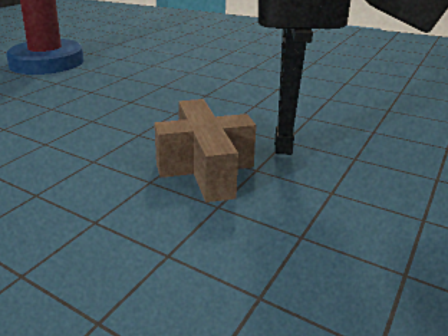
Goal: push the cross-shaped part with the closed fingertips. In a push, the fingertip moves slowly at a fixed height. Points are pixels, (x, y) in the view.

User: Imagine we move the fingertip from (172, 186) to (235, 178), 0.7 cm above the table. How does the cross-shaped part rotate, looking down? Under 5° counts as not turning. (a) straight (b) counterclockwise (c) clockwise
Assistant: b
